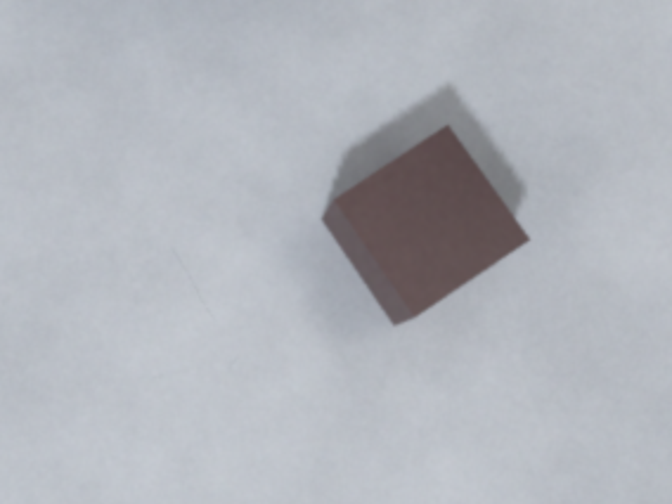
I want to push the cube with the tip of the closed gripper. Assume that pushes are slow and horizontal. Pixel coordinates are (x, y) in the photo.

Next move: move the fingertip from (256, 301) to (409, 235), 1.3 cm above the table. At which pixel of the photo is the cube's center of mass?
(420, 228)

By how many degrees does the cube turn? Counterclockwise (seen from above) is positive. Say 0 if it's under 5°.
0
